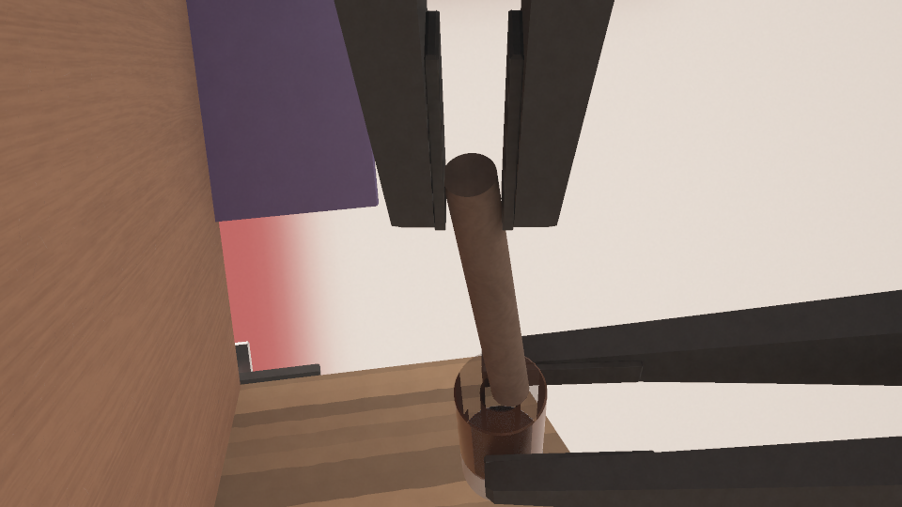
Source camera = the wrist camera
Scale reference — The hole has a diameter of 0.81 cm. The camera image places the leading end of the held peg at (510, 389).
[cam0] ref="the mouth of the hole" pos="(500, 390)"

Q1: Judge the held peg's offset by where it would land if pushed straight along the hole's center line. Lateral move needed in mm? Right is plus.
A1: -1.9 mm
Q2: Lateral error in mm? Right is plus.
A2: 1.9 mm
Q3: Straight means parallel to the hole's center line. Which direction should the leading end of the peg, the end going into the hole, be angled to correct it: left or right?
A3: left
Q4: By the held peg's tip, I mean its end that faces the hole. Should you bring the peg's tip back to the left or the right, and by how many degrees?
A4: The left, 5°
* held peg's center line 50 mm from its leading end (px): (484, 251)
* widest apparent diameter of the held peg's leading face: 38 px
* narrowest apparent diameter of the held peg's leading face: 35 px
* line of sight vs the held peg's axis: 25°
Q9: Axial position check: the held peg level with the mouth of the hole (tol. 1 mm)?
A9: yes
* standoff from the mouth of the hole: 0.5 mm
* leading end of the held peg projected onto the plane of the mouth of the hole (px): (510, 390)
